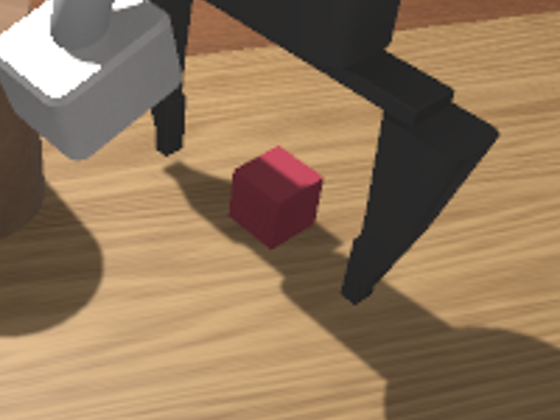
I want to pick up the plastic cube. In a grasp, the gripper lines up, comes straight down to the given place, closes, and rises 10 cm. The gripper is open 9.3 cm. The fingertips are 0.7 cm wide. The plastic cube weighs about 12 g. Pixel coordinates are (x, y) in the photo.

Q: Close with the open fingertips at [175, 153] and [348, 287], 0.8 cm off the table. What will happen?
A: It's held firmly, and lifts cleanly.
